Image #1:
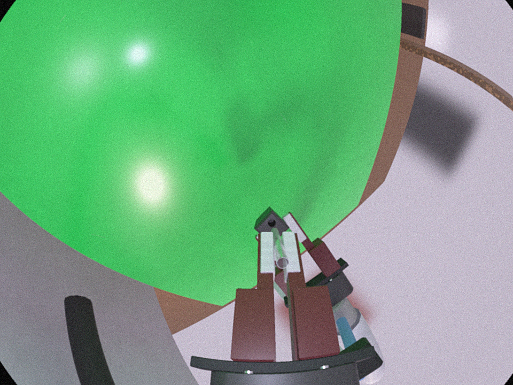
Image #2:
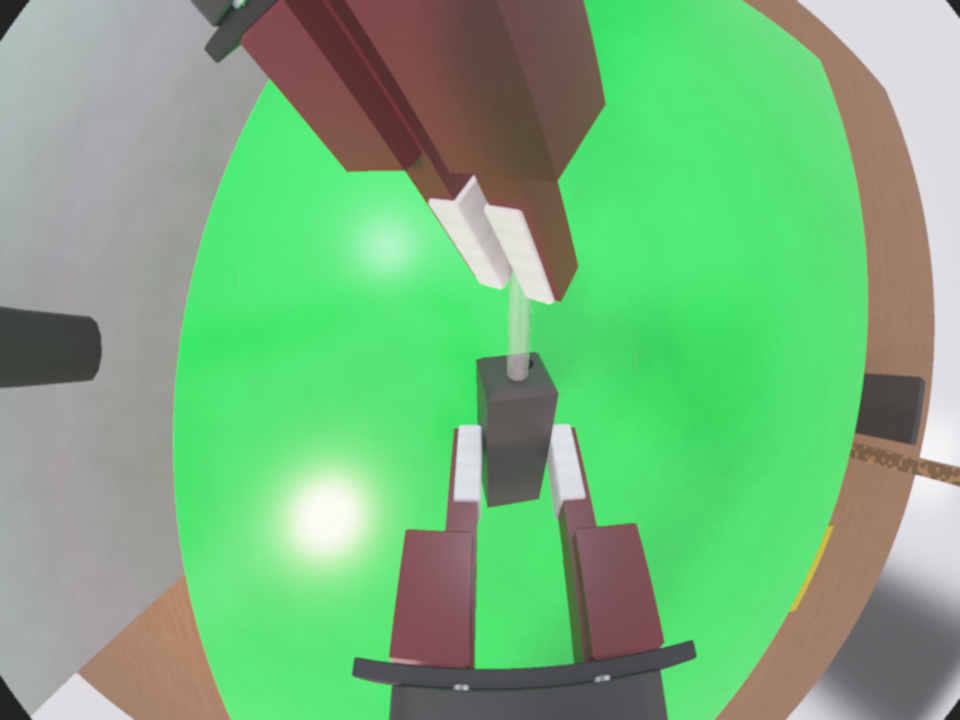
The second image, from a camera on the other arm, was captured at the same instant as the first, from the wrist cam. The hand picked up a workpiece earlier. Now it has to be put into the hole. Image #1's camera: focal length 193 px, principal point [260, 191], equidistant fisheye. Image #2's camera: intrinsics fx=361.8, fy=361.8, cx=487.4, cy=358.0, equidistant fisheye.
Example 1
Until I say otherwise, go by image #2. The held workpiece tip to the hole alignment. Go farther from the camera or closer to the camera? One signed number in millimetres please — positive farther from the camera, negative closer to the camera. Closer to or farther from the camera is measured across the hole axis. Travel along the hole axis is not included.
7.9
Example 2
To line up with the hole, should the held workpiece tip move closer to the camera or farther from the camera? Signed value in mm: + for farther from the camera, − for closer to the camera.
7.9
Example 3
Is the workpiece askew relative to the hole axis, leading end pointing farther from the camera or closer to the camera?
Farther
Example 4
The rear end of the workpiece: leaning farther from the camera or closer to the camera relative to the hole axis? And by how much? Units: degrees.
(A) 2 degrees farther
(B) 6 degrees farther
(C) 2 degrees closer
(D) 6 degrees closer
C
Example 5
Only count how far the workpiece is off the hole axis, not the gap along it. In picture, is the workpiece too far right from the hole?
No
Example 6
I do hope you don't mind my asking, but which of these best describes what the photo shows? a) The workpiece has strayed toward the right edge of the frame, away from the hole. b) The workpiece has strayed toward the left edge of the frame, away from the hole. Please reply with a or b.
b
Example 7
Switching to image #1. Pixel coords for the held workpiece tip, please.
[274, 231]
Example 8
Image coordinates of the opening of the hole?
[271, 222]
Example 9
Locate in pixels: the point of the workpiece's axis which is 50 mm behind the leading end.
[278, 247]
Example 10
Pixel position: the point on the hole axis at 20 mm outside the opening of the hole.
[272, 226]
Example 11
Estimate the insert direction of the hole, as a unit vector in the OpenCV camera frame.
[0.01, 0.02, 1.00]
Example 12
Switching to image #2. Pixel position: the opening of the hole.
[523, 363]
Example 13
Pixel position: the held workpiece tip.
[517, 373]
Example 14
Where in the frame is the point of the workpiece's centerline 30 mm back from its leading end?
[520, 294]
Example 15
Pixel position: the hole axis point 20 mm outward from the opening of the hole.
[526, 313]
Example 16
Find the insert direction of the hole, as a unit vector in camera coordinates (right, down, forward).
[0.00, 0.81, 0.59]
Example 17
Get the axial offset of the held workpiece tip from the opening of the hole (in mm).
1.2 mm
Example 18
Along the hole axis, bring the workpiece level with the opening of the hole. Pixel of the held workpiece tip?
[517, 376]
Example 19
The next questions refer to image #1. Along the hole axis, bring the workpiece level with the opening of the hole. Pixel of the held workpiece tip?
[274, 231]
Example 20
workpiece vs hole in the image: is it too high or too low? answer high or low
low
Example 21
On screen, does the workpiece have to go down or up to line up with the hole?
Up
